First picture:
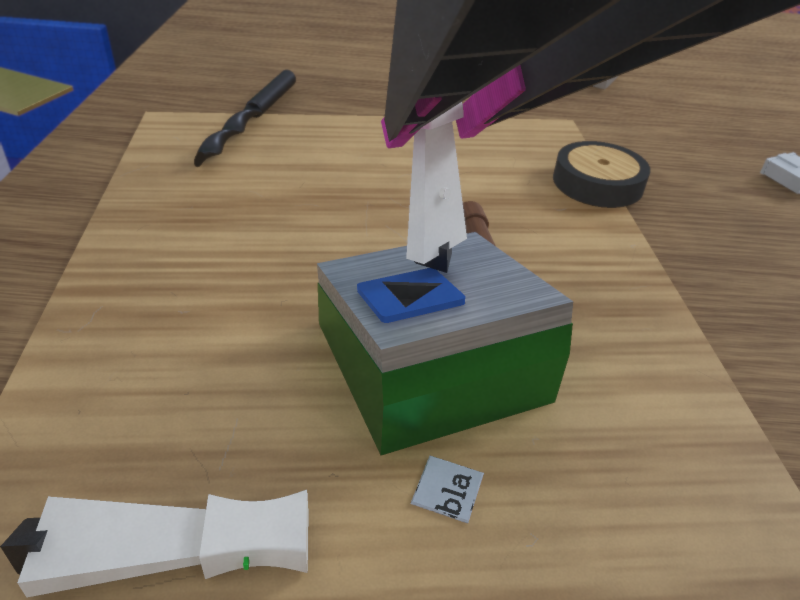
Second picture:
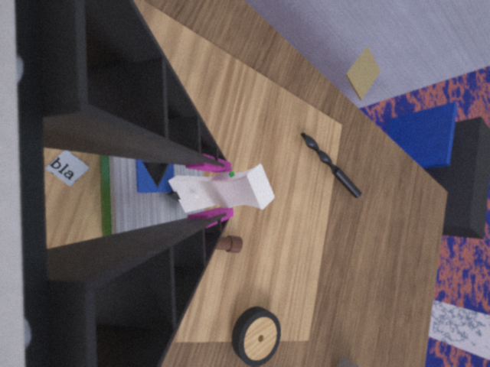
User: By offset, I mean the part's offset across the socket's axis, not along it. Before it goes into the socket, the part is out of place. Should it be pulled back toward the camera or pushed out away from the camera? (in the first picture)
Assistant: Pulled back
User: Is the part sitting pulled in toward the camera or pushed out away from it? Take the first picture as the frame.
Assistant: Pushed out away from the camera, 19.6 mm.
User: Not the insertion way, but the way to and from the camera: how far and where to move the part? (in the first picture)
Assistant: 19.6 mm closer to the camera
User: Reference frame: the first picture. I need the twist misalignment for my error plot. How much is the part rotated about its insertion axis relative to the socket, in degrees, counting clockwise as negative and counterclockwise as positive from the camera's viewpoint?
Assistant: 28°
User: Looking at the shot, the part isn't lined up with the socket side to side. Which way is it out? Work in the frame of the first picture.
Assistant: Right
